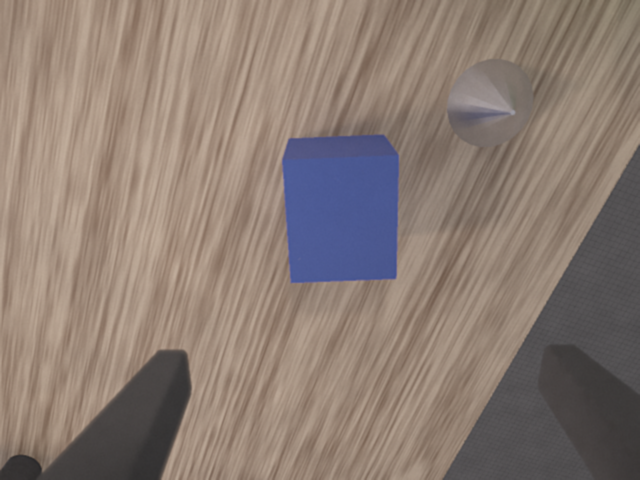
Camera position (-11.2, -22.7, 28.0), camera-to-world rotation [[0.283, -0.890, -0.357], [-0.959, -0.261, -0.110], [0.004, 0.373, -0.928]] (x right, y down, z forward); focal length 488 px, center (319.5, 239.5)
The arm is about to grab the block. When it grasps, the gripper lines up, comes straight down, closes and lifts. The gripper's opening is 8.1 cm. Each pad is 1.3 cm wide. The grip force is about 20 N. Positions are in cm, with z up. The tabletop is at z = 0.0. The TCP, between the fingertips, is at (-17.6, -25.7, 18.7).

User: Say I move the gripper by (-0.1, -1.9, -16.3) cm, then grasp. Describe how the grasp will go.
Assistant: A finger hits the block on the way in.
